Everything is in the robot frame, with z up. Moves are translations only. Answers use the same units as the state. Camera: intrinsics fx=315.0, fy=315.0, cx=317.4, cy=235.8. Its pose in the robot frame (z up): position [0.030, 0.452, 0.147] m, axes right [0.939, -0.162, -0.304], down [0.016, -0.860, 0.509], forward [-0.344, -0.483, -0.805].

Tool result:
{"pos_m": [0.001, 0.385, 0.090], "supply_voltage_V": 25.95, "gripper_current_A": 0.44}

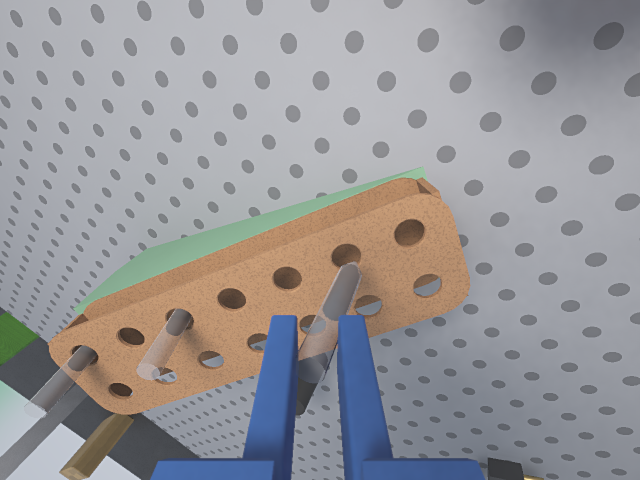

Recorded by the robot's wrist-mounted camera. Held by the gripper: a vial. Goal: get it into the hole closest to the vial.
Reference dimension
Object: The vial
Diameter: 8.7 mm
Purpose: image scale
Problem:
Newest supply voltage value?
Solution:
25.95 V

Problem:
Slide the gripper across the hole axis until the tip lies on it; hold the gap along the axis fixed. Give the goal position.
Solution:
[-0.001, 0.383, 0.091]

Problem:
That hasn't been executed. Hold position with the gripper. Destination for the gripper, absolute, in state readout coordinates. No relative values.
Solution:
[0.001, 0.385, 0.090]
